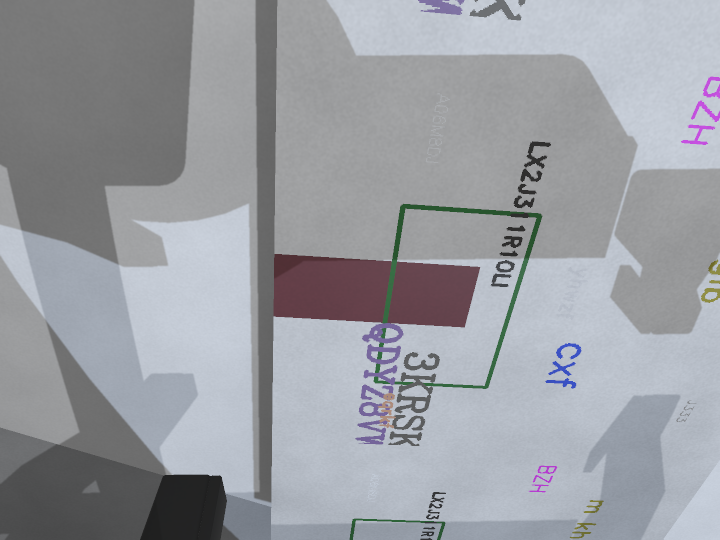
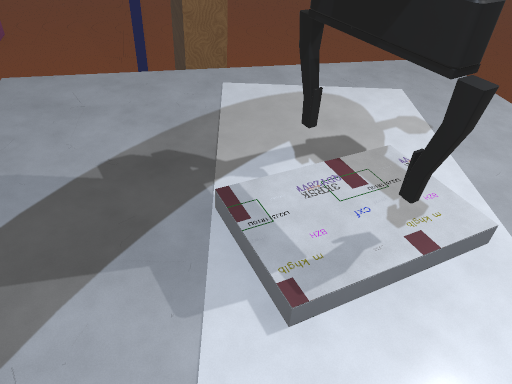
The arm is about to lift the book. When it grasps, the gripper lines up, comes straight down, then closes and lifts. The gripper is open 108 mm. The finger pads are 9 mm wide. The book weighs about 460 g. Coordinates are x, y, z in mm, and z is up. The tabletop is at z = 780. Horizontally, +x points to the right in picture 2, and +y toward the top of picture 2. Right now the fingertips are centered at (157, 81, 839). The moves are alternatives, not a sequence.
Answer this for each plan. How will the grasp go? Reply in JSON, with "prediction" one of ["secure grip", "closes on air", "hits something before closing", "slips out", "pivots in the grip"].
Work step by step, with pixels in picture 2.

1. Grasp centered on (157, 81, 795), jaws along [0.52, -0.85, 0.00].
Open fingertips: (306, 167) and (387, 235)
Their height above the table: 15 mm
Way in: a finger hits the book at (387, 232).
Answer: {"prediction": "hits something before closing"}

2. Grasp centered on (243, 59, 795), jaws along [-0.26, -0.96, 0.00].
Open fingertips: (453, 263) and (440, 182)
Their height above the table: 15 mm
Way in: clear.
The fingers overlap it by 7 mm from their tips.
They meet a corner or a slope.
That's too steep for friction to hold.
Answer: {"prediction": "slips out"}
